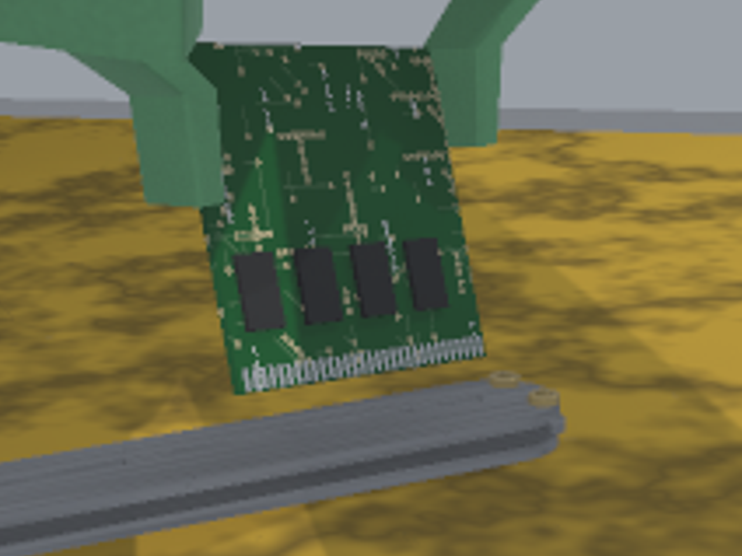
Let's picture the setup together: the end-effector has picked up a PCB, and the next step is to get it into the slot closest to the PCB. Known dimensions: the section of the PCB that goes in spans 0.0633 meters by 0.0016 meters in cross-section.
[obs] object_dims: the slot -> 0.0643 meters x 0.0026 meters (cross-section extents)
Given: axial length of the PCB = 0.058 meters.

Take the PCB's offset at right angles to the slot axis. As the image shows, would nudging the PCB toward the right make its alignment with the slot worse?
Yes
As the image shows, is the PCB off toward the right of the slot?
Yes
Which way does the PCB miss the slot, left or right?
right
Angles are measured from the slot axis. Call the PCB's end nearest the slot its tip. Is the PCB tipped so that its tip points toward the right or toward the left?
Its tip points toward the right.
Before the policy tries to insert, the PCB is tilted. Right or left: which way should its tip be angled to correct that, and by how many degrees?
Left, 9 degrees
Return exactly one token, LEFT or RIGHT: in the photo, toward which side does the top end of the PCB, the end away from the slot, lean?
LEFT
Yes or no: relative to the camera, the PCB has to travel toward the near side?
No
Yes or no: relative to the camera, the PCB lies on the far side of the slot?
No
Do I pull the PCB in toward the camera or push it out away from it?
Push it out away from the camera, 14.1 mm.
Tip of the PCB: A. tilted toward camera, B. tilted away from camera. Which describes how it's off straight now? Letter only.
A
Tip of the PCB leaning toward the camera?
Yes
